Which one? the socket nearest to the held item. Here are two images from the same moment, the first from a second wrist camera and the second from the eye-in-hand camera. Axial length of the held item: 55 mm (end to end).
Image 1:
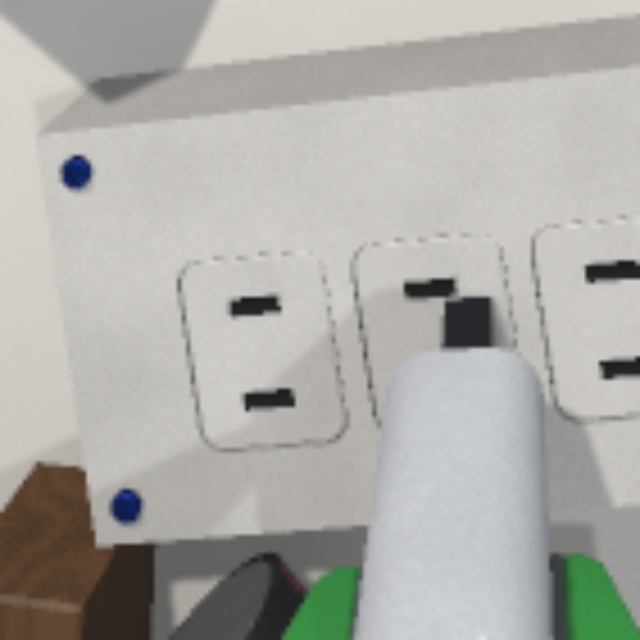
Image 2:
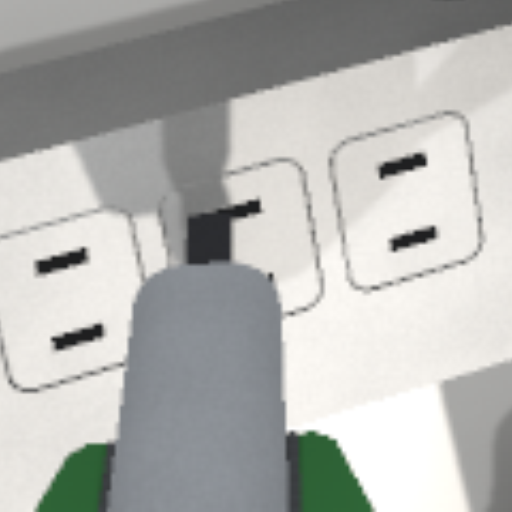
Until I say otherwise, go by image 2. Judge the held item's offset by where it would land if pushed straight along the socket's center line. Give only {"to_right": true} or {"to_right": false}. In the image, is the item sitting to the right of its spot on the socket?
{"to_right": false}

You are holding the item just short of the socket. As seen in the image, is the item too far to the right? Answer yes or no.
No

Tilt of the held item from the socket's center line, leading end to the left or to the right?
Right

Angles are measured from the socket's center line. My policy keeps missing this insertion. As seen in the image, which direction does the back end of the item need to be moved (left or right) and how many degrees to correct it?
Right, 8 degrees

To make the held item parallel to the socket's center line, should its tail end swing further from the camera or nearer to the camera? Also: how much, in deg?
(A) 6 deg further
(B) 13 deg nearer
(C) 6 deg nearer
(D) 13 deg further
A

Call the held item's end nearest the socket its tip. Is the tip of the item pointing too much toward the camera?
No

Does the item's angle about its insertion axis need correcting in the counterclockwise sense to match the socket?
Yes.

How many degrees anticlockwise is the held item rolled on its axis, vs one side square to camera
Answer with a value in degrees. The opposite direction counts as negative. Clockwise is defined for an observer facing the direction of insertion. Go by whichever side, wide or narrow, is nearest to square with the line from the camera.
+4
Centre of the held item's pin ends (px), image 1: (470, 346)
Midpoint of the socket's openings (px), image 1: (437, 336)
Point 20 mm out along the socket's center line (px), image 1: (403, 440)
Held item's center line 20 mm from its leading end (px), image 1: (465, 468)
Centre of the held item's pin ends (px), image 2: (212, 259)
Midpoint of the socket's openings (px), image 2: (243, 249)
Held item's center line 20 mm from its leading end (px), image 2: (207, 375)
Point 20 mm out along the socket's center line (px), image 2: (266, 373)
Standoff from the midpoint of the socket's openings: 1.2 mm
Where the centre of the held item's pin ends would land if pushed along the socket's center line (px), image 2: (211, 252)
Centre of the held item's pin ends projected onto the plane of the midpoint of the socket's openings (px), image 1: (471, 341)
